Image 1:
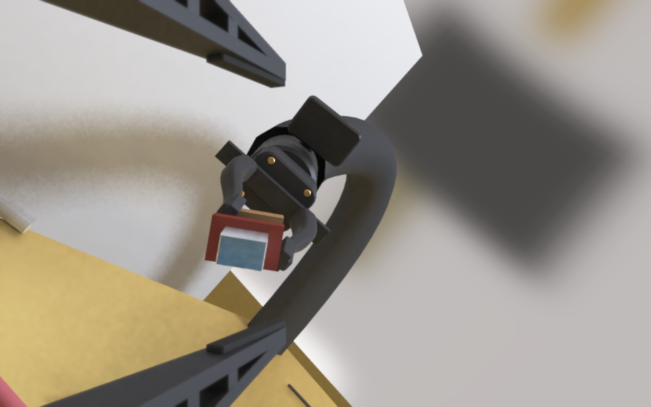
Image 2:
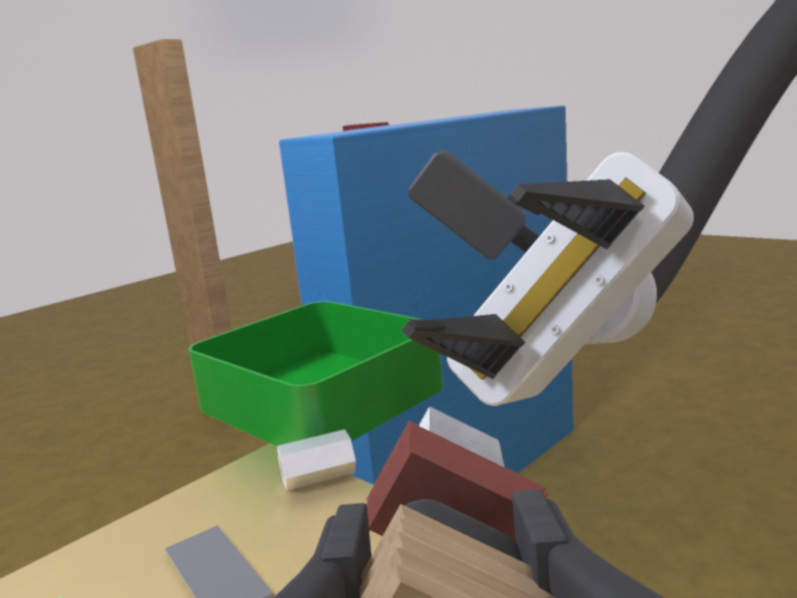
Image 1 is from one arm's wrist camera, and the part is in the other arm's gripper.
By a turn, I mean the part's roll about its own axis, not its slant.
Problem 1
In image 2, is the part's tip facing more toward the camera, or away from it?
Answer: Away

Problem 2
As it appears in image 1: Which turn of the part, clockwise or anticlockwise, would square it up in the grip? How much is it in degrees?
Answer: Clockwise, 32°

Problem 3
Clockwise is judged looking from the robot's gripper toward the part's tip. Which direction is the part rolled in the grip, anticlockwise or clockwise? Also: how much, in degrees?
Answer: Clockwise, 32°

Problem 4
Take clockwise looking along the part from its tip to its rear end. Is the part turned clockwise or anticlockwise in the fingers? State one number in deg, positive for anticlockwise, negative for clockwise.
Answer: +32
